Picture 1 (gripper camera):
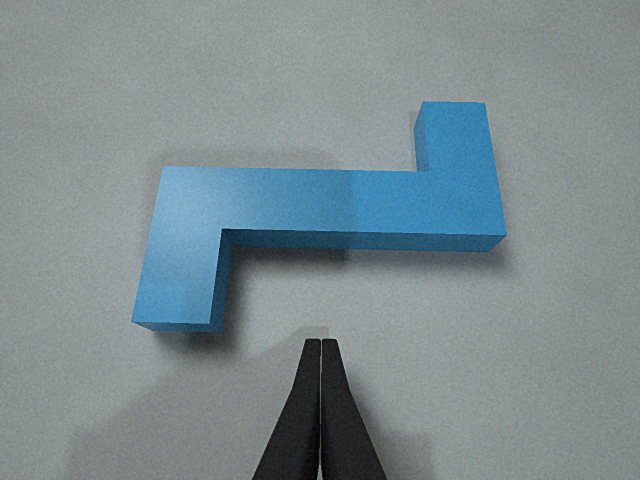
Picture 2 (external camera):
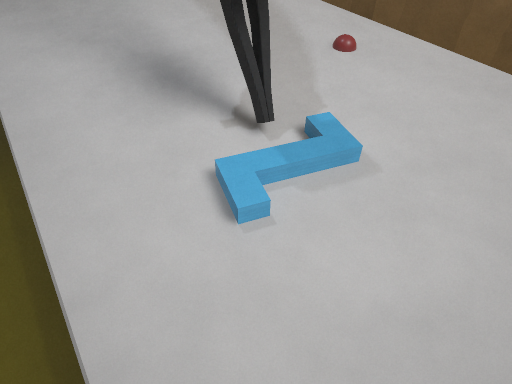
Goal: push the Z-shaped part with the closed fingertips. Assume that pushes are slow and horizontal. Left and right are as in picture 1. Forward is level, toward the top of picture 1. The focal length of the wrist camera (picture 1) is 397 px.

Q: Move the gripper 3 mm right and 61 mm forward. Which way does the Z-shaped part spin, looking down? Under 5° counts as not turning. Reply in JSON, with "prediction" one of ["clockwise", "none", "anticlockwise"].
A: {"prediction": "none"}

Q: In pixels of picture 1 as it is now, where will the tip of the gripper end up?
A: (327, 194)

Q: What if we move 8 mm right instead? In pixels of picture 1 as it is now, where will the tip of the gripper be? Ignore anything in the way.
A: (346, 371)

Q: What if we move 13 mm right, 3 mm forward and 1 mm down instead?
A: (362, 362)
